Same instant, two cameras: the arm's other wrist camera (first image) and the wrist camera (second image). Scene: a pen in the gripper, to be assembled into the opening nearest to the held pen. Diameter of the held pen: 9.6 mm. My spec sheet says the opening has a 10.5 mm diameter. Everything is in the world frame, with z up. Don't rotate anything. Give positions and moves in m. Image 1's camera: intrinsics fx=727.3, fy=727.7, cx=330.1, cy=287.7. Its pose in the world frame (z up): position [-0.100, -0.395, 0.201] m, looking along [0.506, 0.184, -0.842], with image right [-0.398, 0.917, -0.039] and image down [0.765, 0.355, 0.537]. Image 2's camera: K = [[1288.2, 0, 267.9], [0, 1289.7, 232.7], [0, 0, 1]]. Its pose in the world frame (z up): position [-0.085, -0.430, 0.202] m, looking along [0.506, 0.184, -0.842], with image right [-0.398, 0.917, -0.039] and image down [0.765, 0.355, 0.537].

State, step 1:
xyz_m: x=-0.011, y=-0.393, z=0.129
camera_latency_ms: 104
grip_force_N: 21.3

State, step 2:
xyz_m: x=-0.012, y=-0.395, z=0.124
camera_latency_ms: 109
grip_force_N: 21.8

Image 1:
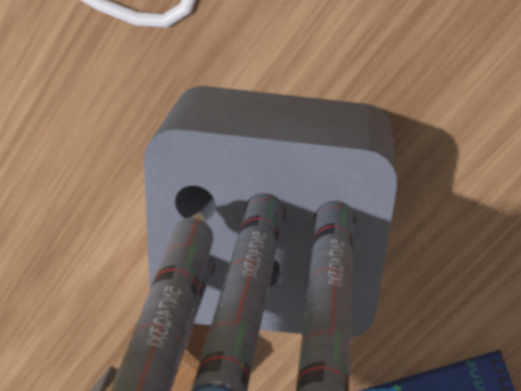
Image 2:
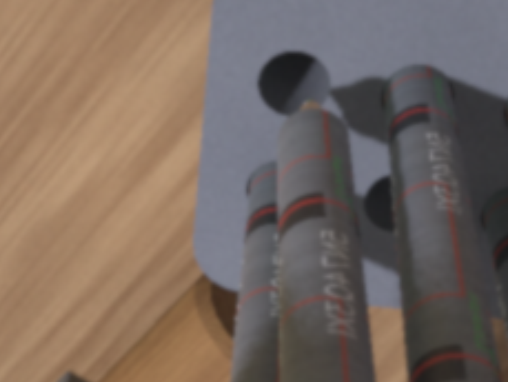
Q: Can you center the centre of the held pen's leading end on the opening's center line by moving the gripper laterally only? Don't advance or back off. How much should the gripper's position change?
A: x=0.001, y=-0.002, z=0.000
